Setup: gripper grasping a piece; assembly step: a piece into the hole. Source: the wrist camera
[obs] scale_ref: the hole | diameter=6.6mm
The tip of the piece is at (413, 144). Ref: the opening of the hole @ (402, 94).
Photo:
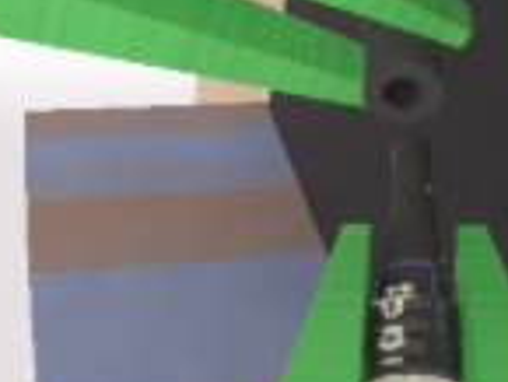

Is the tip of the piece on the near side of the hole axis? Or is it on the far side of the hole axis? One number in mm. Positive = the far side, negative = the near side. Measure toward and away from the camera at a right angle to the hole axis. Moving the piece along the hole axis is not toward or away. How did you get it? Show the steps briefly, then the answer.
Tip at (413, 144), hole at (402, 94)
Gap along the axis ≈ 8.3 mm
Pushed straight in, it lands at (412, 110)
Its miss has a component of 17.0 px to the far side
Scale that way ≈ 4.59 px/mm
Offset = 17.0 / 4.59 = 3.7 mm
Answer: 3.7
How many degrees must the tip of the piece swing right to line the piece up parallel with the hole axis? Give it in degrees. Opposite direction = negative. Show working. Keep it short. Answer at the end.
Tip at (413, 144)
30 mm back along its center line: (413, 317)
If it were straight, that would be at (417, 296)
The difference has a component of 3.9 px left
At about 7.26 px/mm, that's 3.9 / 7.26 = 0.5 mm
Its back end leans asin(0.5 / 30) = 1° that way, so its tip points right
Answer: -1
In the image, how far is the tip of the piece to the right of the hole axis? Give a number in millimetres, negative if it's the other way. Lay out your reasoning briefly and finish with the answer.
Tip at (413, 144), hole at (402, 94)
Gap along the axis ≈ 8.3 mm
Pushed straight in, it lands at (412, 110)
Its miss has a component of 9.1 px right
Scale that way ≈ 6.0 px/mm
Offset = 9.1 / 6.0 = 1.5 mm
Answer: 1.5
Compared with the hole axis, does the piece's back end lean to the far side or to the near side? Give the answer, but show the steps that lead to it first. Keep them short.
If it were straight, the piece would be seen about 43° from end-on
It's seen about 54° from end-on
Its back end leans 54 - 43 = 11° to the far side, so its tip points to the near side
Answer: Far side
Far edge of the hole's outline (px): (403, 109)
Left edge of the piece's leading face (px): (395, 144)
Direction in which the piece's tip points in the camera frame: [0.00, -0.77, 0.63]
